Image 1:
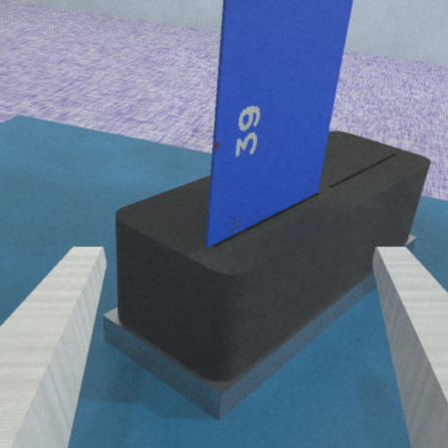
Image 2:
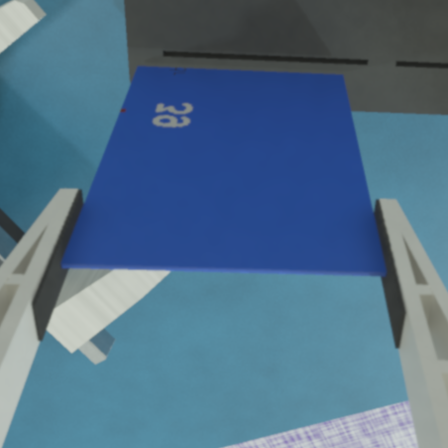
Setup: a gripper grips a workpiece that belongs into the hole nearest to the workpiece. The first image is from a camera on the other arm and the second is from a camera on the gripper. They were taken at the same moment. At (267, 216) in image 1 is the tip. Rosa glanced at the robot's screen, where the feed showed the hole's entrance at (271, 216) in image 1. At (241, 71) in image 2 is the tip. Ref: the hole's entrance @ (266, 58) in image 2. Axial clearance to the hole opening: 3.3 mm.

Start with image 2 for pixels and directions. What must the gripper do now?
Move the workpiece 6.5 mm to the right and 2.8 mm nearer to the camera. Then push it straight in.
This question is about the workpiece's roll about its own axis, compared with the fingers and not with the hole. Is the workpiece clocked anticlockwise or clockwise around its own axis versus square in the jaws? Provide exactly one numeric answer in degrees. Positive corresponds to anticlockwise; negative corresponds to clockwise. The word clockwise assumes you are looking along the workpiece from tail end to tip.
0
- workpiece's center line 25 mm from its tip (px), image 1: (279, 133)
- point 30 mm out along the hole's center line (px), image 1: (285, 120)
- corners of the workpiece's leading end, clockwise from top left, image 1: (208, 244), (312, 193), (315, 193), (211, 246)
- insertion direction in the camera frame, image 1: [-0.10, 0.85, 0.52]
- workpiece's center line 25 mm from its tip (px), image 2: (238, 112)
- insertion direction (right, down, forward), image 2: [-0.03, -0.55, 0.83]
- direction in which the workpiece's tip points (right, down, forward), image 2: [-0.03, -0.55, 0.83]
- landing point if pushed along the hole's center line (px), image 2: (241, 66)
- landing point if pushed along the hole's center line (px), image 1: (266, 226)
